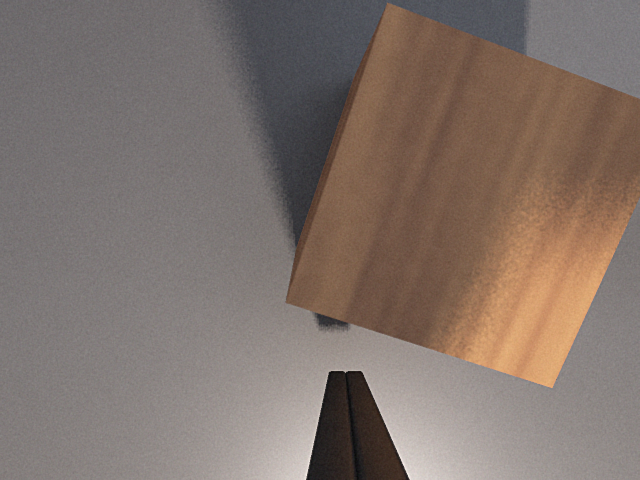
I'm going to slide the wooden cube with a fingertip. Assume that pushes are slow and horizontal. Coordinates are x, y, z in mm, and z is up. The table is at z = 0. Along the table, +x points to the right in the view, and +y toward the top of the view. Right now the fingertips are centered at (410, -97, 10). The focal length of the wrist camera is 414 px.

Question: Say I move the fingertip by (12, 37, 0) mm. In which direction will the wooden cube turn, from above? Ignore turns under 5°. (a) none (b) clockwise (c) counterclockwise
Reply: a

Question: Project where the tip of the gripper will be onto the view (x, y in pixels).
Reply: (390, 261)

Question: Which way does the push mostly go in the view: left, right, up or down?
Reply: up

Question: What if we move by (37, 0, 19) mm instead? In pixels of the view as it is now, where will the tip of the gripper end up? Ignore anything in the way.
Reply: (496, 420)
